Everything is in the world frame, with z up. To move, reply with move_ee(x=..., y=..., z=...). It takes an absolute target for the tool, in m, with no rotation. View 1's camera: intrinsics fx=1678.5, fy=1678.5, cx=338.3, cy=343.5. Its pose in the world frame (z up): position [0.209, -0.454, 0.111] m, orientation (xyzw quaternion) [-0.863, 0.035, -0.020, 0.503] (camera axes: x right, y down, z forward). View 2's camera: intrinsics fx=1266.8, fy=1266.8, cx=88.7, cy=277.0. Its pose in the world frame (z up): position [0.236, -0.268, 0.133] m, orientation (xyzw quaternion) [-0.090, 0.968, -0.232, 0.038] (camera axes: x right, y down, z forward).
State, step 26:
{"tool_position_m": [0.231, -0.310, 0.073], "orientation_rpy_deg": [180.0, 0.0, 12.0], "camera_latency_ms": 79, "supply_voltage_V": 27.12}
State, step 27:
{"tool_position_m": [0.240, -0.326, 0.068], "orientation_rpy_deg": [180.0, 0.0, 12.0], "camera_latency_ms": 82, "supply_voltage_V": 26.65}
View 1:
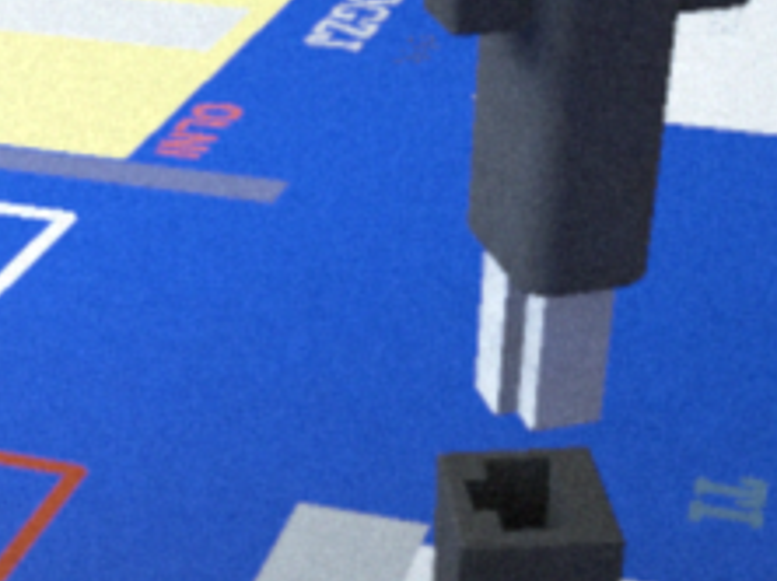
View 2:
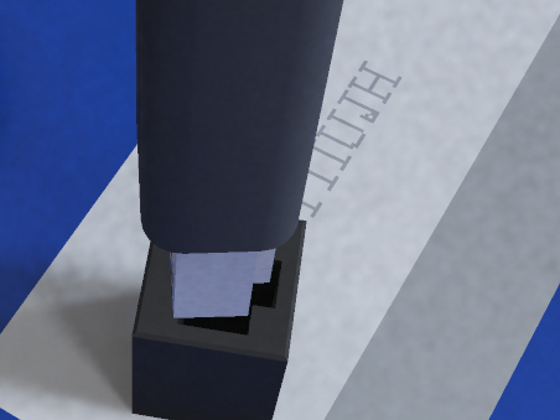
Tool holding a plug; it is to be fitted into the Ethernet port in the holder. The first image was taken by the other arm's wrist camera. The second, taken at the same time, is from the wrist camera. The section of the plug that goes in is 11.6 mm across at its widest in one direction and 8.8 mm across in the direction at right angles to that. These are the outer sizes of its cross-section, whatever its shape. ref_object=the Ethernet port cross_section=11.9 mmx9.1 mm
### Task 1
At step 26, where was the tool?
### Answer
[0.231, -0.310, 0.073]
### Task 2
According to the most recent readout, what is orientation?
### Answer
[180.0, 0.0, 12.0]
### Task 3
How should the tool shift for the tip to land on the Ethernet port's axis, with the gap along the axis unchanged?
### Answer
move_ee(x=0.239, y=-0.329, z=0.068)
